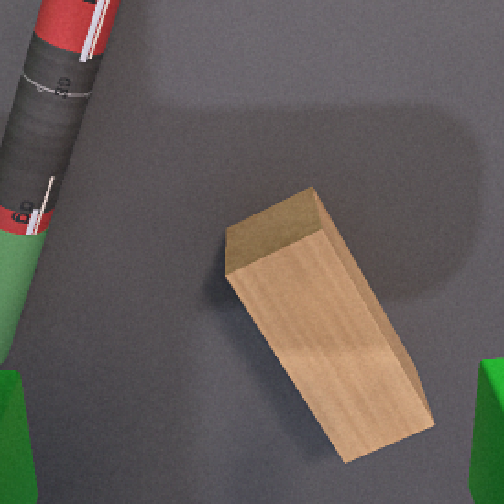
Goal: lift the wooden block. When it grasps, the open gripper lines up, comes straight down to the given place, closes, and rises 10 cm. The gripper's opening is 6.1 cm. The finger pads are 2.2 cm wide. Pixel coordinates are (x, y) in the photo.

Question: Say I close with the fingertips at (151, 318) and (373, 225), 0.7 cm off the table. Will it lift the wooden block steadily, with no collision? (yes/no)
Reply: yes
